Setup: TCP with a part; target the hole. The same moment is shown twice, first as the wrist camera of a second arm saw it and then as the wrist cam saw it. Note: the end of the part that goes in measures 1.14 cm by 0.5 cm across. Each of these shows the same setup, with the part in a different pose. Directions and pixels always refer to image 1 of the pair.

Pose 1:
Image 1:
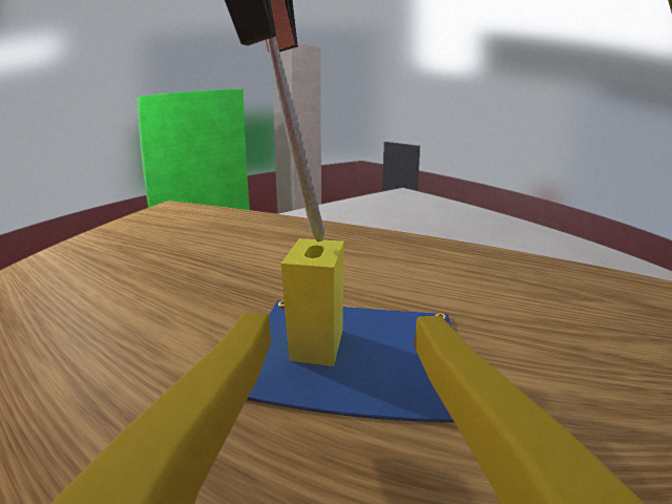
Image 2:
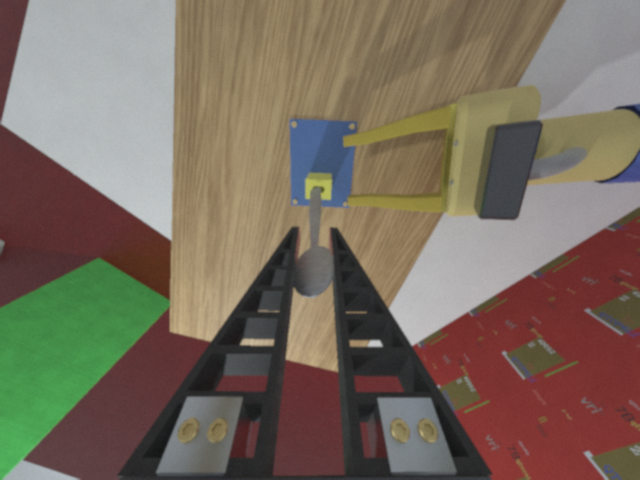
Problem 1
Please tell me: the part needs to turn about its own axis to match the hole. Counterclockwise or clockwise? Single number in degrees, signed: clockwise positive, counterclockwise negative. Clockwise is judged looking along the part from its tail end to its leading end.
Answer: 22
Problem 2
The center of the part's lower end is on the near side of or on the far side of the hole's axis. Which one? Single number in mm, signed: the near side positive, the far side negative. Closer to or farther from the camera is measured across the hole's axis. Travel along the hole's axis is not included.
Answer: -2.3
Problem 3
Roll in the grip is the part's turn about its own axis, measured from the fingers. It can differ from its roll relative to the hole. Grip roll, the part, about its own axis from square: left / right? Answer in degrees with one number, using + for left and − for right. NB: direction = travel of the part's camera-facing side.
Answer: -22
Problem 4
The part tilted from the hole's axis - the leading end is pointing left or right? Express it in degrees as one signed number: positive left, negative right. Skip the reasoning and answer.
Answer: -12

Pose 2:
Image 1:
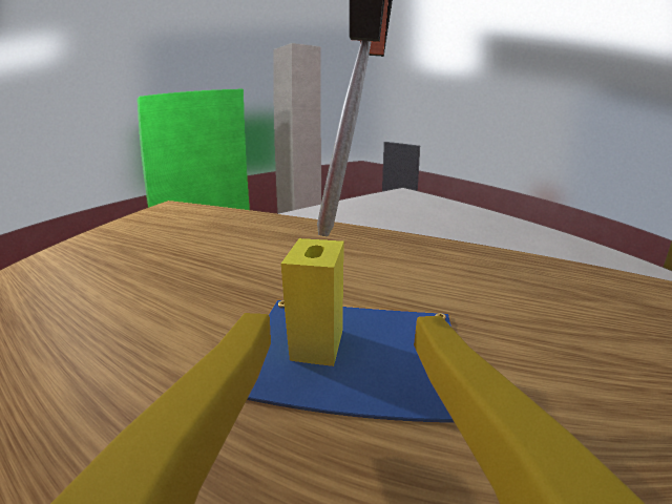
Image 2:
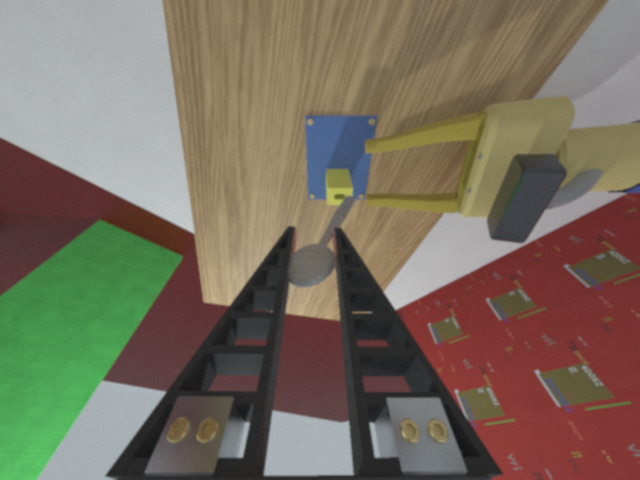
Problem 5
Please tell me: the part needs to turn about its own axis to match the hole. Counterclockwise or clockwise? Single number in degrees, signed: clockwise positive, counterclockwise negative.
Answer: -2
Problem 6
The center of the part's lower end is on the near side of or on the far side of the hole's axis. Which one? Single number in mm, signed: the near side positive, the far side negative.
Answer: 11.7
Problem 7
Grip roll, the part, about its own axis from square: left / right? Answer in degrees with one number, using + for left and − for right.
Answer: 2
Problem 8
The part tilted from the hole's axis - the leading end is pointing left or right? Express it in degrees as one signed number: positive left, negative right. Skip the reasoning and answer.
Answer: 13

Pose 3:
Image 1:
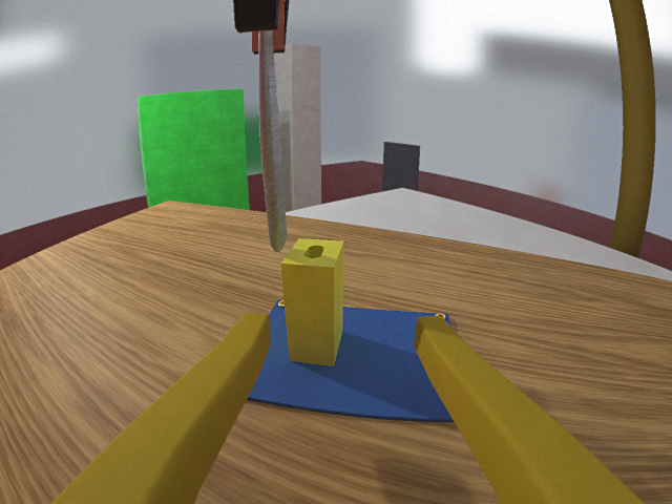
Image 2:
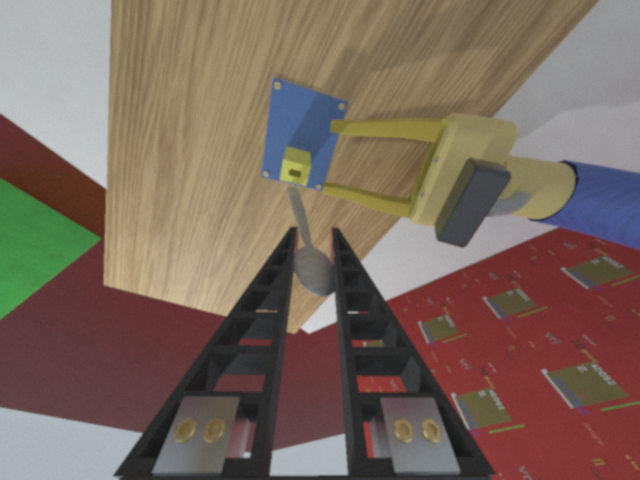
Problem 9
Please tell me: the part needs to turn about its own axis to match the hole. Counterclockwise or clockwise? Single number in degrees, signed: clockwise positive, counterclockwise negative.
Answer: -3
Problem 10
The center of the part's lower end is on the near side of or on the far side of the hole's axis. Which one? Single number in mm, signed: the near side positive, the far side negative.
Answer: -4.0
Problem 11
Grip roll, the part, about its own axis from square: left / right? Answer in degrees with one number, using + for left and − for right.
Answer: 17
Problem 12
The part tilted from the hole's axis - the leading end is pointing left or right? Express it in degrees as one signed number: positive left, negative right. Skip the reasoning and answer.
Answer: -1

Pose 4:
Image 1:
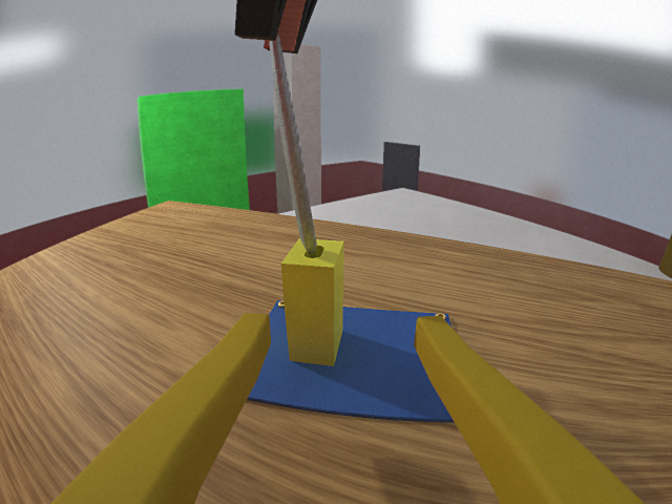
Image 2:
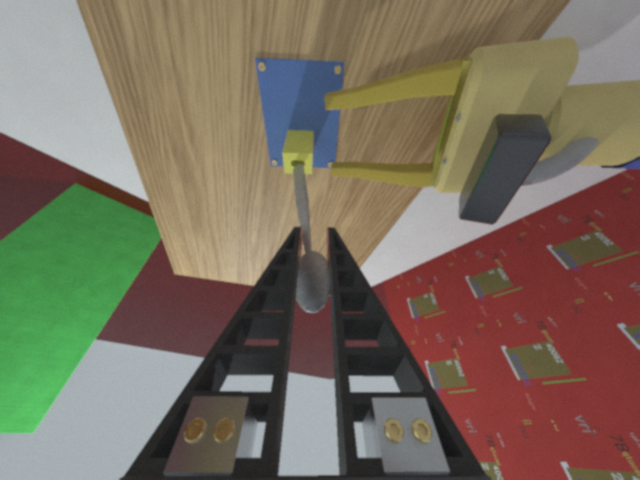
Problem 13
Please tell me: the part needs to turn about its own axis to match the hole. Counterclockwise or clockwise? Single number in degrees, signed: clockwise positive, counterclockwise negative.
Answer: 30
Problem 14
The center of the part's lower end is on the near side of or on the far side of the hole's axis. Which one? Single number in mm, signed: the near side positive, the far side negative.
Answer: -0.3
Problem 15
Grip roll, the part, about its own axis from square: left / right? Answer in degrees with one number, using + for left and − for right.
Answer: -29
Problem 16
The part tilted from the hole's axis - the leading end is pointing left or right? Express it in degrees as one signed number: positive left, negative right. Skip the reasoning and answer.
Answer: -8

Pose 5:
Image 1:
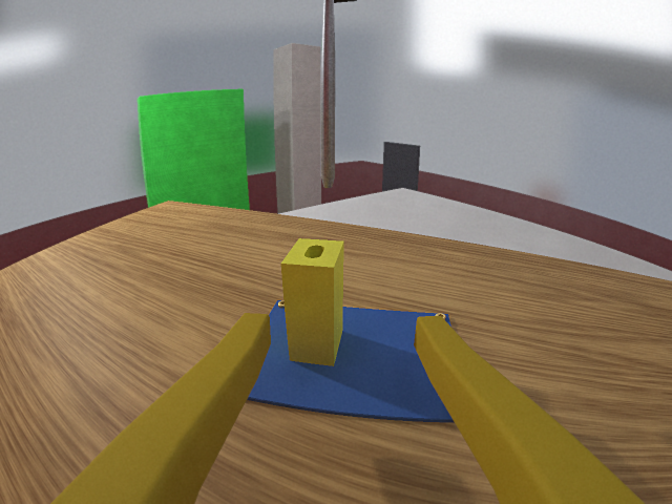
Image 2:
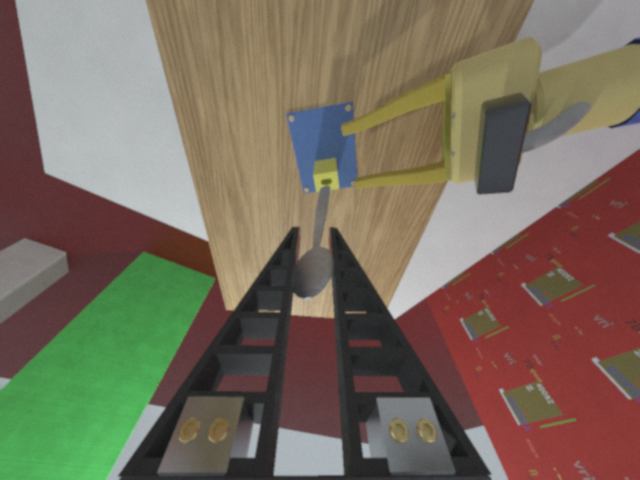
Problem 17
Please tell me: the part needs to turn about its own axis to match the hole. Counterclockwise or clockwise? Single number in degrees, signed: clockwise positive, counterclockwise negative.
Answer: 14
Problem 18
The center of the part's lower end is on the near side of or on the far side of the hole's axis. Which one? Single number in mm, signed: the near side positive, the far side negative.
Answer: 0.7
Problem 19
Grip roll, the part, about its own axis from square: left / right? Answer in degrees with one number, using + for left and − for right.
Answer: -25
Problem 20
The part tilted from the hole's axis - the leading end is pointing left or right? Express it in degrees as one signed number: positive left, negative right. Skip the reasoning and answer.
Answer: 0
